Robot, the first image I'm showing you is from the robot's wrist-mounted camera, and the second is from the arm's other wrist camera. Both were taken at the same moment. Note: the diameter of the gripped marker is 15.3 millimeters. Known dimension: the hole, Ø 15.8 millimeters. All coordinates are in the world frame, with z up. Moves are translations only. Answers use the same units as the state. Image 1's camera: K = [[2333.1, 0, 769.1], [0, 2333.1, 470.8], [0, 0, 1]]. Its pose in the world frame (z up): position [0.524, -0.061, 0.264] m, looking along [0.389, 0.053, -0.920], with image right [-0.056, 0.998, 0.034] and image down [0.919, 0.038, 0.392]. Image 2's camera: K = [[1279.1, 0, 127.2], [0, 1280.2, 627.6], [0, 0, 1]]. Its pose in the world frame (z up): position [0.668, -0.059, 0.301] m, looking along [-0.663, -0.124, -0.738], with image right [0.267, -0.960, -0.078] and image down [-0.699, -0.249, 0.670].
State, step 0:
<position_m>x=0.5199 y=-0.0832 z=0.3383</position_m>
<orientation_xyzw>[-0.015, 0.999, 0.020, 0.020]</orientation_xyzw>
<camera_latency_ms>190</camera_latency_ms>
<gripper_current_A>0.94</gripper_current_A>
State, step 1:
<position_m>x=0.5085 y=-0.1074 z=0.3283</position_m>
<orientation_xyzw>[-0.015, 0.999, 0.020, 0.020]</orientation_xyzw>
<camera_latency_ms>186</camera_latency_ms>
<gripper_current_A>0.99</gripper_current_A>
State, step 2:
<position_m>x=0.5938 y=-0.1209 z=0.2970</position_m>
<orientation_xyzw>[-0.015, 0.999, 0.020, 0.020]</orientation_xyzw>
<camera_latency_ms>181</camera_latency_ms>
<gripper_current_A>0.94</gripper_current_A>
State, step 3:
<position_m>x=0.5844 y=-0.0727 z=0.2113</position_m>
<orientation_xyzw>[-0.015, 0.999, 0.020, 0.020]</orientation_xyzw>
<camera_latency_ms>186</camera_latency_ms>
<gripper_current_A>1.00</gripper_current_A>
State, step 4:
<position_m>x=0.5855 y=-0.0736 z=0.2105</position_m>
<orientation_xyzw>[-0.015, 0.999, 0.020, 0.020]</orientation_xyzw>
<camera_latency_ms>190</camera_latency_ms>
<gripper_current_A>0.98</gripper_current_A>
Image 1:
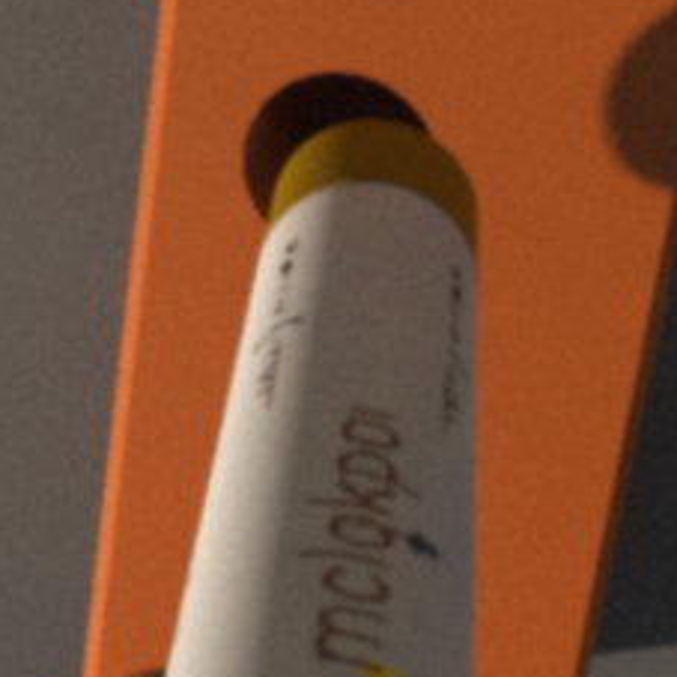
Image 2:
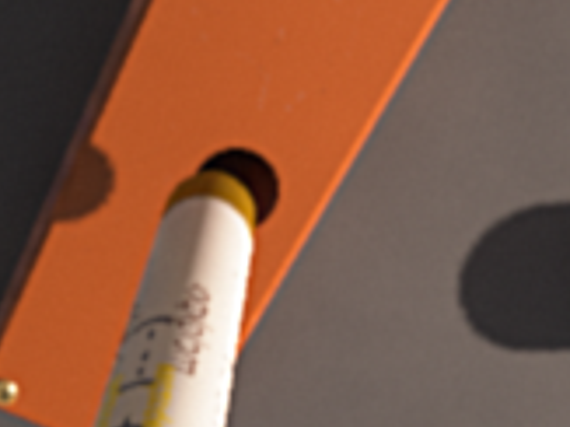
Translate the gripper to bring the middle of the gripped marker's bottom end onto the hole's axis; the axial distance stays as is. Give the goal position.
x=0.5858 y=-0.0780 z=0.2105
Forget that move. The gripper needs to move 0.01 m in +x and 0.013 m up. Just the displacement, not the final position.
x=0.0100 y=0.0000 z=0.0130
